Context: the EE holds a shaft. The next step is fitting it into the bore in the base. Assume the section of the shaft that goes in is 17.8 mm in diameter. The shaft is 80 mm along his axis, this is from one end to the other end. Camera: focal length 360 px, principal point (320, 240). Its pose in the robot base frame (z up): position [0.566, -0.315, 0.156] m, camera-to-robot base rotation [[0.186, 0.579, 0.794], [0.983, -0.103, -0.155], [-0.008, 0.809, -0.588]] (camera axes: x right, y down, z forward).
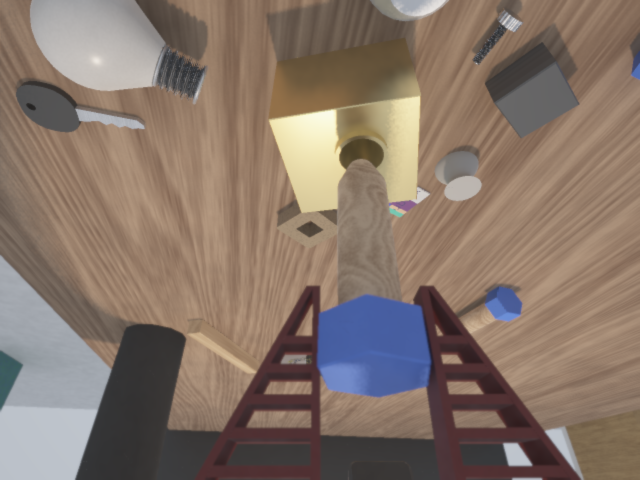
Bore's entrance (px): (361, 157)
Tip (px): (360, 169)
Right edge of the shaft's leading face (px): (373, 168)
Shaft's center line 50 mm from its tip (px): (367, 275)
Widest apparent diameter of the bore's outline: 45 px
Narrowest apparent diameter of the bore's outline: 34 px
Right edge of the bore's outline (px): (384, 154)
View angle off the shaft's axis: 37.9°
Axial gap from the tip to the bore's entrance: 8 mm
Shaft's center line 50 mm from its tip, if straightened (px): (370, 283)

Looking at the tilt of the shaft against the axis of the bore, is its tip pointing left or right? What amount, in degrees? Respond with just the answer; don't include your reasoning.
Right, 0.5°

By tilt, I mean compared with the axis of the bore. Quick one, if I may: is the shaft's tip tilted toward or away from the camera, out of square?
Away

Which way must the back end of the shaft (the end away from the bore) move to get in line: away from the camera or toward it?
Away from the camera

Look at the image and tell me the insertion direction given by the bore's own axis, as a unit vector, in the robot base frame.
[0.00, 0.00, -1.00]

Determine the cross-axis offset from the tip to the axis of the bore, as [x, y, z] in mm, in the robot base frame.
[0.4, 0.7, 0.0]

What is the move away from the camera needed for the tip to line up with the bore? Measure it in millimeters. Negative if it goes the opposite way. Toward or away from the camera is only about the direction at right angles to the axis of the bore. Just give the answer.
0

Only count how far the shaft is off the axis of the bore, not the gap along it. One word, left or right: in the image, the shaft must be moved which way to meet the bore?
right

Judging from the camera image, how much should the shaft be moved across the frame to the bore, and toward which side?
1 mm toward the right
